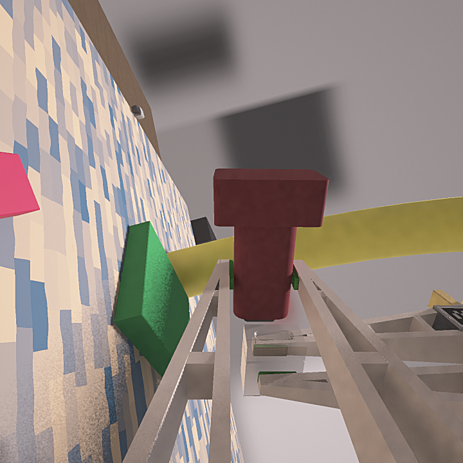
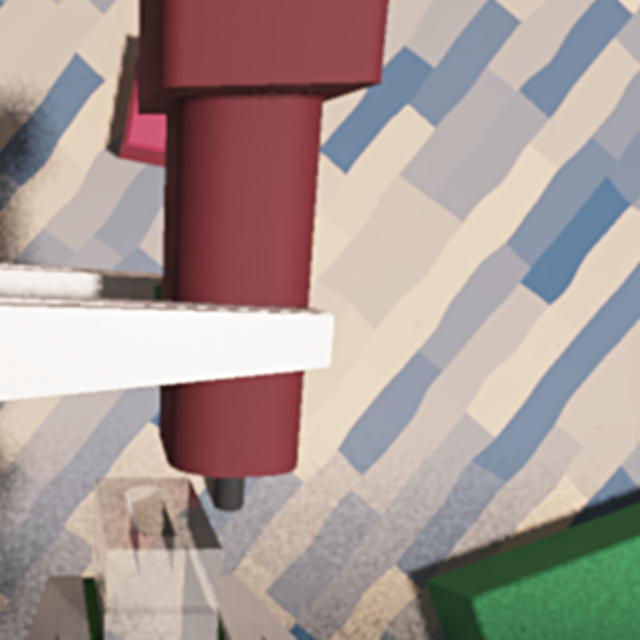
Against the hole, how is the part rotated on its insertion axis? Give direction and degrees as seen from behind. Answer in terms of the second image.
Clockwise 3°
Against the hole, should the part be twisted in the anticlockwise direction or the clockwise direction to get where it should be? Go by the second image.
anticlockwise
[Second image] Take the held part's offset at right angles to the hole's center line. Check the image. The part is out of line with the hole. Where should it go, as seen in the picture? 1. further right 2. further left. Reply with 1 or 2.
2
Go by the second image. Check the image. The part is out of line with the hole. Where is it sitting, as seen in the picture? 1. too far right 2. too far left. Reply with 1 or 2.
1
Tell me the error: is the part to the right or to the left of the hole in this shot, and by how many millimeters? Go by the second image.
To the right, 7.9 millimeters
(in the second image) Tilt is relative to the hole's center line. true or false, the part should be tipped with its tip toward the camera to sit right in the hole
false
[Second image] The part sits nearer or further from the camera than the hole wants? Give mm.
Further, 5.8 mm.
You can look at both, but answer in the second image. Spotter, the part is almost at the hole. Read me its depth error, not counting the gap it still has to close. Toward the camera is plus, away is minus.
-5.8 mm
